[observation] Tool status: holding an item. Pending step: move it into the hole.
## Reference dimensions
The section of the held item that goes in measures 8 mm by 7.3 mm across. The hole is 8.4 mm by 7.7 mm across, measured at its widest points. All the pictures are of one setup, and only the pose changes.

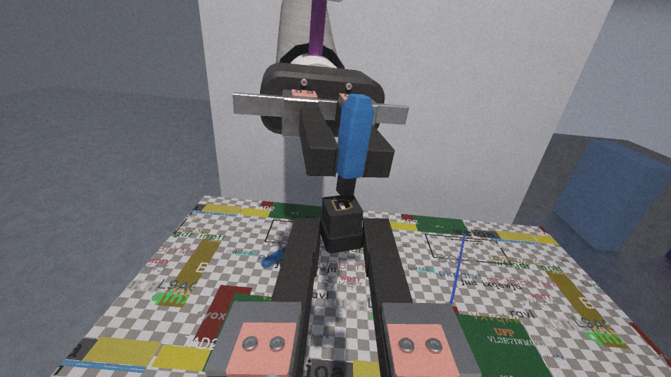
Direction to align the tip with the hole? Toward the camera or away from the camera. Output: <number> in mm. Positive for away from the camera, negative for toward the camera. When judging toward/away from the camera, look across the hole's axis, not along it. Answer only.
-2
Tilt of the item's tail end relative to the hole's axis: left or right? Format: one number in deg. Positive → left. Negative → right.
-5
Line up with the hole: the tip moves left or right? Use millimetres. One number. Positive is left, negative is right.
1
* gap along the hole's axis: 6 mm

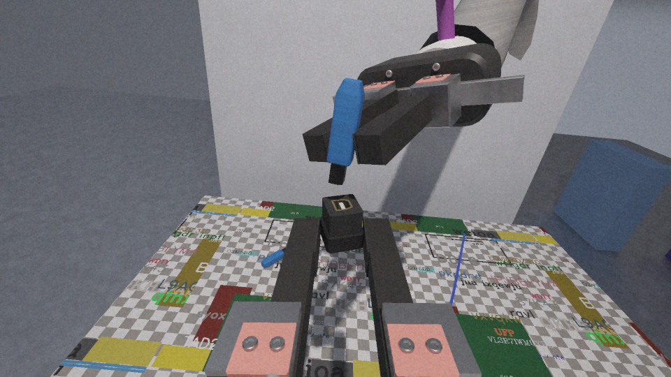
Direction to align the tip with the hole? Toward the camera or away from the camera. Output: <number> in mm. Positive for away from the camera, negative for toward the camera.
-3
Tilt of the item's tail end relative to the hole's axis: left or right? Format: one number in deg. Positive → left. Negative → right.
-7
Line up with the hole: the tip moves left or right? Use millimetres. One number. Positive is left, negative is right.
-3
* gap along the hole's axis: 12 mm

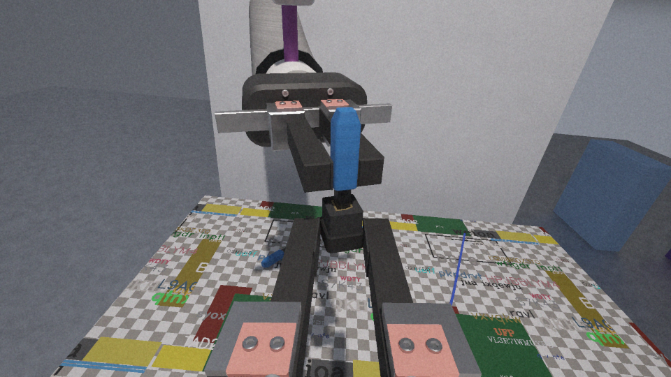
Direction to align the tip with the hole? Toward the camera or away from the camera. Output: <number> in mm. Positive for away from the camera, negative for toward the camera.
0
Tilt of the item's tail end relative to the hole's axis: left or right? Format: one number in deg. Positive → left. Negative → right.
0
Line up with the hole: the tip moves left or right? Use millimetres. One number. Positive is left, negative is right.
0
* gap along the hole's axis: 0 mm

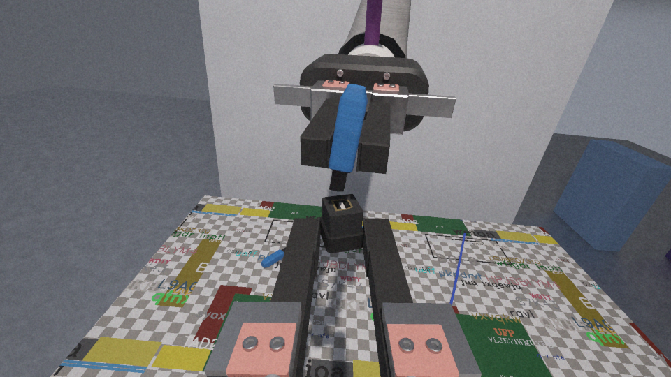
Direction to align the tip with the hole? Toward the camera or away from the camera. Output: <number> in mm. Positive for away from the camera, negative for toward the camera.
1
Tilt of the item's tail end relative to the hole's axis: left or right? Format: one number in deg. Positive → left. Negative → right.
-8
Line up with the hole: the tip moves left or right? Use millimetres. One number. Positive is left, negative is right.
-3
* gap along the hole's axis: 11 mm

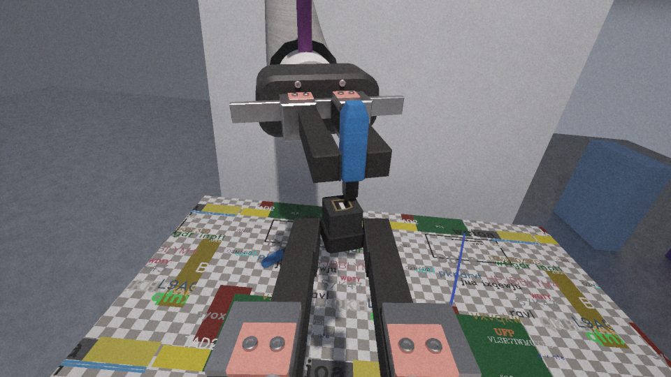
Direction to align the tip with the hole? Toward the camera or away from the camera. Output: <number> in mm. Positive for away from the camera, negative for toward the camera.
-6
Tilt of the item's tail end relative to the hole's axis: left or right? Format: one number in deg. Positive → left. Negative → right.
0
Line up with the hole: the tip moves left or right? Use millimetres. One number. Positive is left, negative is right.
4
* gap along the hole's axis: 2 mm

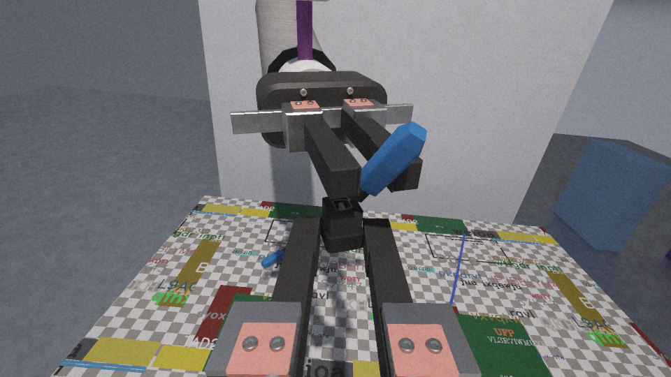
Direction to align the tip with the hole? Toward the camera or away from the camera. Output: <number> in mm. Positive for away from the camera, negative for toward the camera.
3
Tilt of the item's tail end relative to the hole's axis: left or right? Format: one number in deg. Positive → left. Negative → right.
-25
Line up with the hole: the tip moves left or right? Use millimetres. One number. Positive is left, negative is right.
7
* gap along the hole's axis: 8 mm

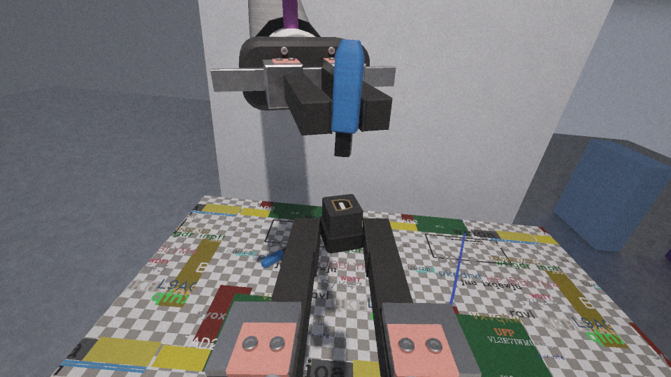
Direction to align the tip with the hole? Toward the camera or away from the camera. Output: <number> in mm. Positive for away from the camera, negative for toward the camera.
-2
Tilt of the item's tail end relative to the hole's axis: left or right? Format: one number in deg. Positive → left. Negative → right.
-2
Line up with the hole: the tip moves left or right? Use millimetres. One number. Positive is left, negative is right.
-1
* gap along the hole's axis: 28 mm

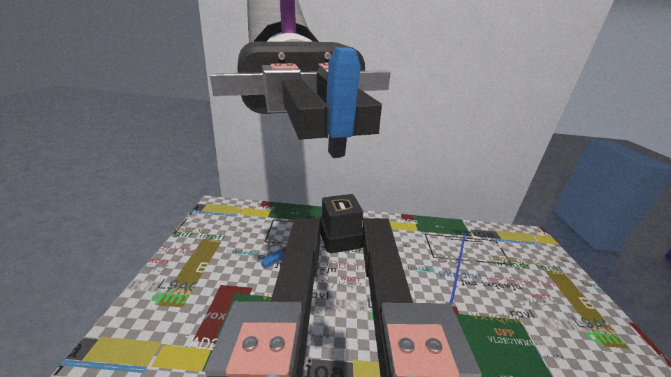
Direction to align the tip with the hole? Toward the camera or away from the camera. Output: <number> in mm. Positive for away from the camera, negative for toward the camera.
-11
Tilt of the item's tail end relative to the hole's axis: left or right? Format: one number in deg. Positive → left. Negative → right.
-3
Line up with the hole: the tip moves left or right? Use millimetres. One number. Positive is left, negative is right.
-4
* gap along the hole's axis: 24 mm
